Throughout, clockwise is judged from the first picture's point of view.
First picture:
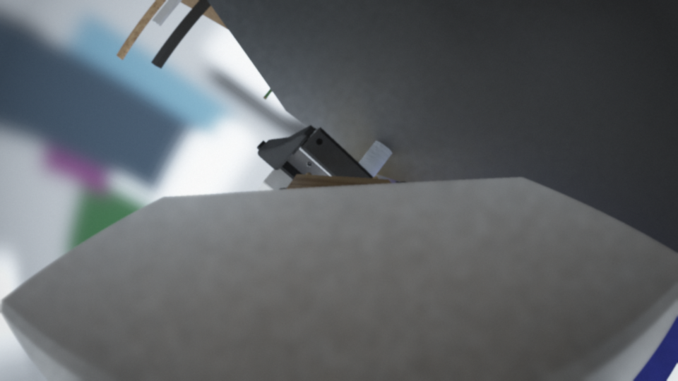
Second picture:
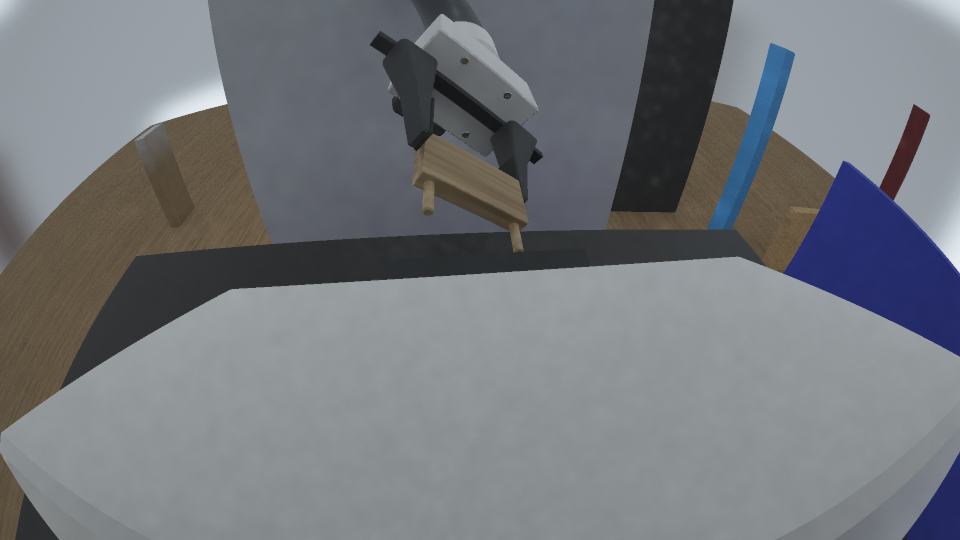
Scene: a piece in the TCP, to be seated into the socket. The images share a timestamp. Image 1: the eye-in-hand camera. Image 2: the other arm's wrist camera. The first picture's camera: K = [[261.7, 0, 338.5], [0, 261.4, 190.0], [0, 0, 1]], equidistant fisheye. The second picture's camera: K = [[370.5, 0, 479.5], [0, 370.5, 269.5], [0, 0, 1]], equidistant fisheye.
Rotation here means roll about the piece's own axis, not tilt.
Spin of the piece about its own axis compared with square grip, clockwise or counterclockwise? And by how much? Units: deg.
Clockwise, 7 degrees
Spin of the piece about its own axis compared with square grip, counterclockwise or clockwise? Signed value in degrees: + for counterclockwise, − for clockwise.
-7
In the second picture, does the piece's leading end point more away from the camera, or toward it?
Toward
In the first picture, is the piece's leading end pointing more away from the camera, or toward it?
Away
